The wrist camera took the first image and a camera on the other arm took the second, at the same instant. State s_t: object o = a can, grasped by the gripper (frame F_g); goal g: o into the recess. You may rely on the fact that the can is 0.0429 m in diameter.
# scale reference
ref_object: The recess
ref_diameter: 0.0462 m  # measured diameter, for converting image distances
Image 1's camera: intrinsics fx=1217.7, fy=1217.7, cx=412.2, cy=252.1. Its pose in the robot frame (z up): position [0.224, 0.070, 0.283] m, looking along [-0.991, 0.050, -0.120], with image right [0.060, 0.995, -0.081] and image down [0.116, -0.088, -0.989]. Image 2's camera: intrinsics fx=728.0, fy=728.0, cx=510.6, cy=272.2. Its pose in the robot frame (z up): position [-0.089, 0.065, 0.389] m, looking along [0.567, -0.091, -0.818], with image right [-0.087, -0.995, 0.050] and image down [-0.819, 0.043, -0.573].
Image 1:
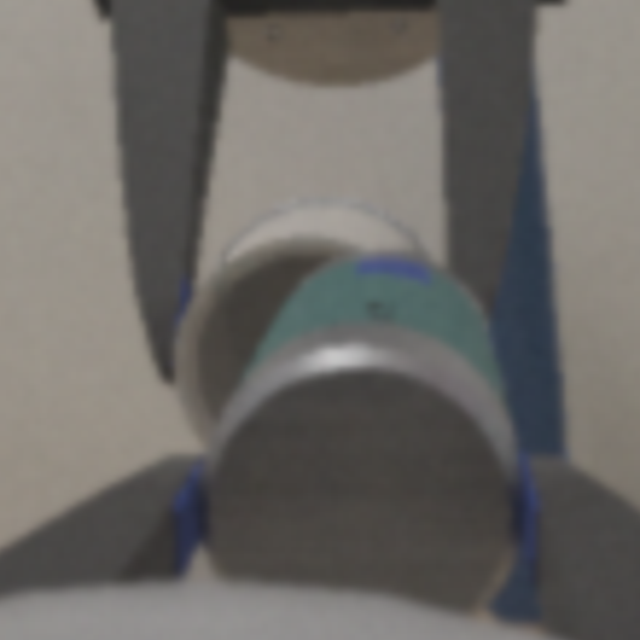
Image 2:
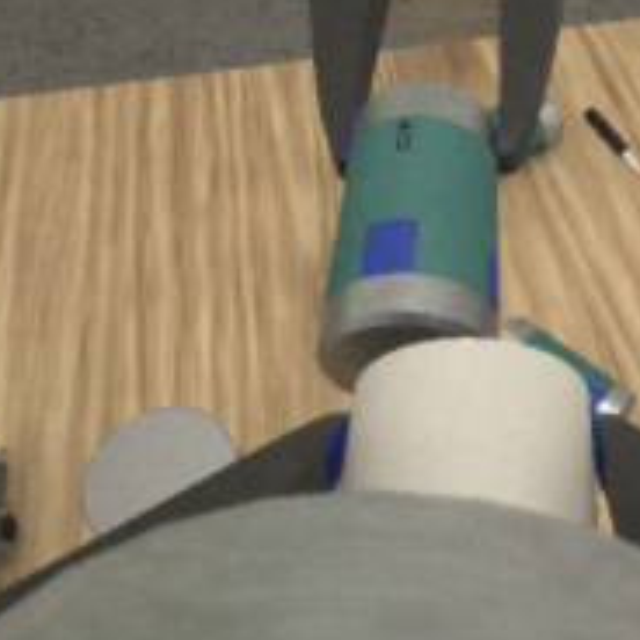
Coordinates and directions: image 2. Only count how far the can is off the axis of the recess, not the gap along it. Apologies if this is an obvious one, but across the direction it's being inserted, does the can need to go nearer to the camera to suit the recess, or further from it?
further
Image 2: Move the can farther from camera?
Yes
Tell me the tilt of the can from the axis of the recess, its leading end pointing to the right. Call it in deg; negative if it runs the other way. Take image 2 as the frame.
1
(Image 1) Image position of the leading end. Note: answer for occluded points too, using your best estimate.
(382, 355)
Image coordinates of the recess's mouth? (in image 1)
(308, 369)
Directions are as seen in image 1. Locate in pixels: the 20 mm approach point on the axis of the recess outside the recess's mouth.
(297, 400)
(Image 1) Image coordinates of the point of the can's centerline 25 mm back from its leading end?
(377, 391)
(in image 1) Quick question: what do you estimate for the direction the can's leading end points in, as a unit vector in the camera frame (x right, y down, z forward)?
[0.01, -0.16, 0.99]
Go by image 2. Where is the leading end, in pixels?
(407, 369)
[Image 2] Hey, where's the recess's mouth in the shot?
(472, 402)
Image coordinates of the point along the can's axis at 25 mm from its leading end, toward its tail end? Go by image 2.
(414, 284)
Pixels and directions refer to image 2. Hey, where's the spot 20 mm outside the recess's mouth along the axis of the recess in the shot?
(474, 331)
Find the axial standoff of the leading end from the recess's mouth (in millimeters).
6
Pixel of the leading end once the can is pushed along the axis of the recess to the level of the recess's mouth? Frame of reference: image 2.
(405, 393)
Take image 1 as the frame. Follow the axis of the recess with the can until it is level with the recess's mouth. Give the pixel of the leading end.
(383, 347)
